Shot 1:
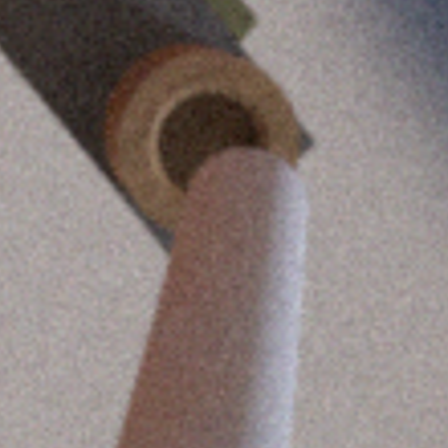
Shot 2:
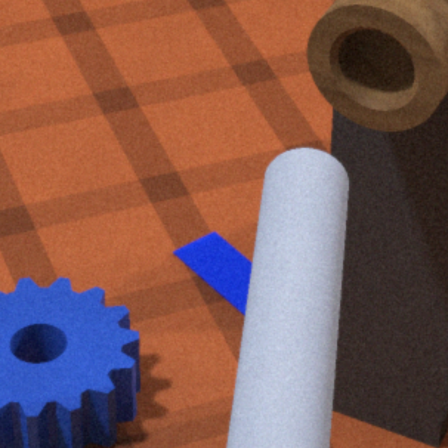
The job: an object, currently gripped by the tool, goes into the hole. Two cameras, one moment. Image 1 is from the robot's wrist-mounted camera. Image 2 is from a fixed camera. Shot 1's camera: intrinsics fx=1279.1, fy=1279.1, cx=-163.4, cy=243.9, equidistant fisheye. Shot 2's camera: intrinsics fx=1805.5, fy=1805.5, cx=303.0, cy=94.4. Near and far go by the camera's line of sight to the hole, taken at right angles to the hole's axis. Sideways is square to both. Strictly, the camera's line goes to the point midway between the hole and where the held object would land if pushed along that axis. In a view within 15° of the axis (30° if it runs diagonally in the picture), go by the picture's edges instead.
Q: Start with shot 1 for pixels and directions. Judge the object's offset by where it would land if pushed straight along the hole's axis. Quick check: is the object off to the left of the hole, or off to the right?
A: It's off to the left.
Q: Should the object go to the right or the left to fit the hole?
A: It should go to the right.
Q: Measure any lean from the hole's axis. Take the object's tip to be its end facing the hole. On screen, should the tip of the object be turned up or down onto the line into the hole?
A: down
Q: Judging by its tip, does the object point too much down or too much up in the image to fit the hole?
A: up
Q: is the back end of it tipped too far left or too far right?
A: left
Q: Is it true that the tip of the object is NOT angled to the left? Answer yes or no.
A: yes
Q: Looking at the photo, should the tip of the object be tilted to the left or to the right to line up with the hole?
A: To the left.
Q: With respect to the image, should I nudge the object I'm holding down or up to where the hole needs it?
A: up
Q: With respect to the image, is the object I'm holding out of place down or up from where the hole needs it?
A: down
